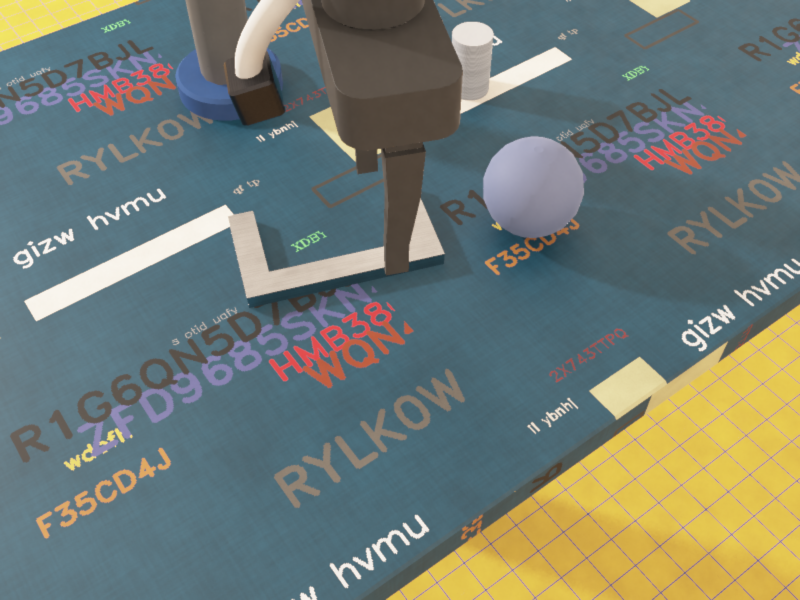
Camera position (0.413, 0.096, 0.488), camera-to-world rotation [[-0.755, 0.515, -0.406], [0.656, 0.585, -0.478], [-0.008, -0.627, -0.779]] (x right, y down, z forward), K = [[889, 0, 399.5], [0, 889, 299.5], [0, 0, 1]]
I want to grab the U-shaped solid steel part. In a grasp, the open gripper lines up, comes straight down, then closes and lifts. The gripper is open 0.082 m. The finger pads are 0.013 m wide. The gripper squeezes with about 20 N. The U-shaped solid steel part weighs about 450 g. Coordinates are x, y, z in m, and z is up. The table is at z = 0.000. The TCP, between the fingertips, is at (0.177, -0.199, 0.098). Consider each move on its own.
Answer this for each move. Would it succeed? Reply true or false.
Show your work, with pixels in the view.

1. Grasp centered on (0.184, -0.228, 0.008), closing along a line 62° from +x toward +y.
Open fingertips: (338, 247) and (360, 336)
Their height above the table: 0.008 m
Way in: clear.
The fingers overlap it by 0.003 m from their tips.
Width at the pads: 0.018 m
Once gripped, the pads press on it head-on.
Weight: about 450 g
Center of mass: (338, 251), 0.020 m horizontally from the middle of where it's gripped
The pads can hold that.
Answer: true

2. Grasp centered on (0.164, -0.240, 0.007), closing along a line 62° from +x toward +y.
Open fingertips: (350, 226) and (372, 311)
Their height above the table: 0.007 m
Way in: clear.
The fingers overlap it by 0.004 m from their tips.
Width at the pads: 0.019 m
Once gripped, the pads press on it head-on.
Weight: about 450 g
Center of mass: (338, 251), 0.024 m horizontally from the middle of where it's gripped
The pads can hold that.
Answer: true

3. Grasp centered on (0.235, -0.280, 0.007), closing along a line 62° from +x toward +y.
Open fingertips: (240, 244) and (254, 331)
Their height above the table: 0.007 m
Way in: a finger hits the U-shaped solid steel part at (248, 238).
Answer: false

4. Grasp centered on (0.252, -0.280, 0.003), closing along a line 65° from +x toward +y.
Open fingertips: (219, 258) and (237, 346)
Their height above the table: 0.003 m
Way in: clear.
Between the pads: nothing. They close 0.006 m to the side of it.
Answer: false

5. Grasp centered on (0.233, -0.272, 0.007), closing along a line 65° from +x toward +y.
Open fingertips: (246, 249) and (266, 335)
Their height above the table: 0.007 m
Way in: a finger hits the U-shaped solid steel part at (254, 243).
Answer: false
